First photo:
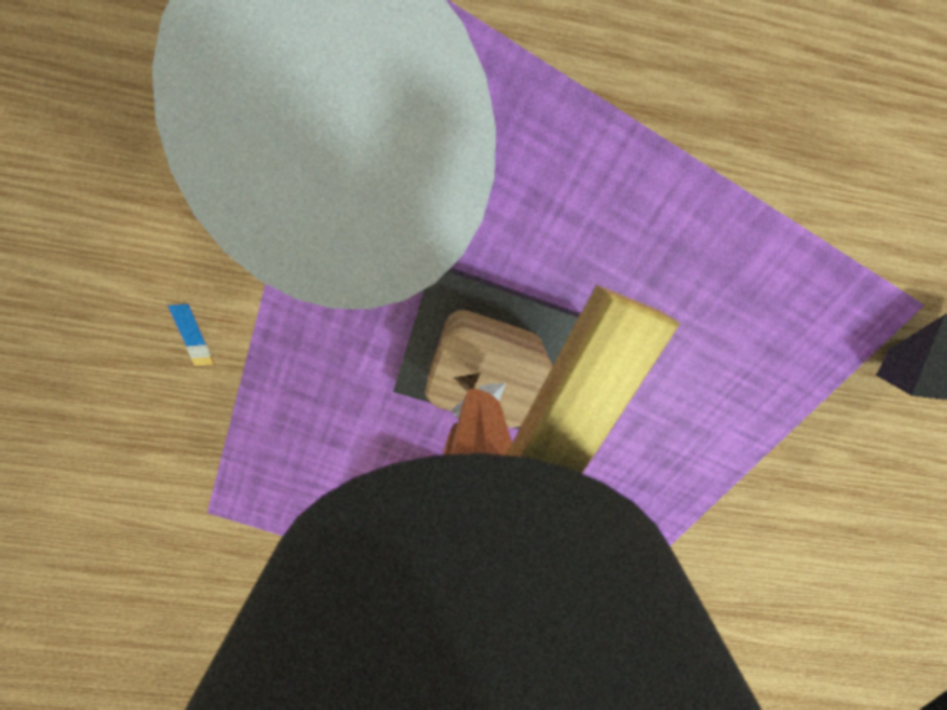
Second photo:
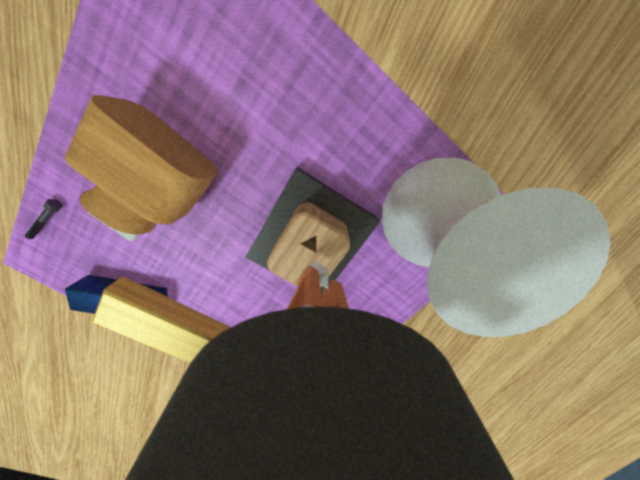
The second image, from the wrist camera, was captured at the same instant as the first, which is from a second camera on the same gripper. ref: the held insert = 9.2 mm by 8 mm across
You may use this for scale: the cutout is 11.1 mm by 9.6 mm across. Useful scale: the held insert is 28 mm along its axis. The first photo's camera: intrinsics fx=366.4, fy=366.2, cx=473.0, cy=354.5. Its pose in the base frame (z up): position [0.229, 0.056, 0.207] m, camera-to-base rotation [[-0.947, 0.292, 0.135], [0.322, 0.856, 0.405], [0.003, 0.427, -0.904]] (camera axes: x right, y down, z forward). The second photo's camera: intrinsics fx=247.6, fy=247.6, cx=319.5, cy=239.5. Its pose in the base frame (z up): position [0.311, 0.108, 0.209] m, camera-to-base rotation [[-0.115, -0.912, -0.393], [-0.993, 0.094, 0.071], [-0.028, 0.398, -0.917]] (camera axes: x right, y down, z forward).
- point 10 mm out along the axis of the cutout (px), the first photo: (467,395)
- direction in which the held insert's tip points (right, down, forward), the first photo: [0.38, -0.21, 0.90]
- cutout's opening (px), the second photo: (310,244)
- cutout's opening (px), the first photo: (468,382)
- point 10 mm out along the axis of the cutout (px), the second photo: (309,252)
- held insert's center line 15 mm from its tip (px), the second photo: (316,274)
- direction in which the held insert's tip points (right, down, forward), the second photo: [-0.24, -0.05, 0.97]
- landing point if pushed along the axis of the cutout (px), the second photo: (311,260)
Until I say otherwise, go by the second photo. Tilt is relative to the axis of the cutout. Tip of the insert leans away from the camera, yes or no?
Yes
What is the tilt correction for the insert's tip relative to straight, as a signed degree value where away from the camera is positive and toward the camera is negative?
-22.4°
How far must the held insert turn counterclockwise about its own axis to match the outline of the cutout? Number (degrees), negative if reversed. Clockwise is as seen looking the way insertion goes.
-3.2
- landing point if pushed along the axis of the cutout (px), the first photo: (494,377)
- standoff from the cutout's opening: 10.1 mm
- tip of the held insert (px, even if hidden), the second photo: (310,269)
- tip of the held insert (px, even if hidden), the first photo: (495,390)
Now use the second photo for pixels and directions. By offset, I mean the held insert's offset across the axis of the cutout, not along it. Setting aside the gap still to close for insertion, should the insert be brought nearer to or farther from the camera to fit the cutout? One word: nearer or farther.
nearer
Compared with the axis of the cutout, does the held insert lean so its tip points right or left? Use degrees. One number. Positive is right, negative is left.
-12.8
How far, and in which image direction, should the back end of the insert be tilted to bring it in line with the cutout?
12.8° to the left
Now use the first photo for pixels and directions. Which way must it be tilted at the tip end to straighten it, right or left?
left
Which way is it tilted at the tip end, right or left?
right
